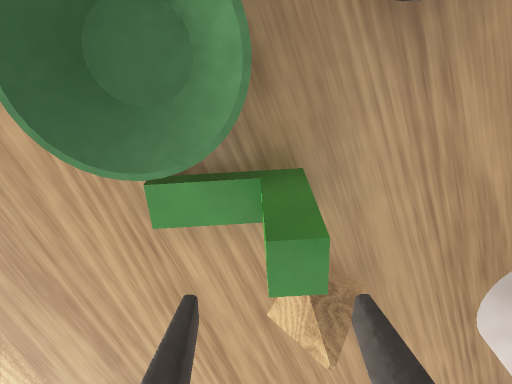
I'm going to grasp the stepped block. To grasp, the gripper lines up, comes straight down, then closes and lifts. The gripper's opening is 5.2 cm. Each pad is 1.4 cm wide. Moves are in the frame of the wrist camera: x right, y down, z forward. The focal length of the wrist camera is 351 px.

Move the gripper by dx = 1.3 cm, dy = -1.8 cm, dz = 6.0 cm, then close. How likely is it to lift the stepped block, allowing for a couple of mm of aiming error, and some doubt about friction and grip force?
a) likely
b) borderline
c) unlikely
a
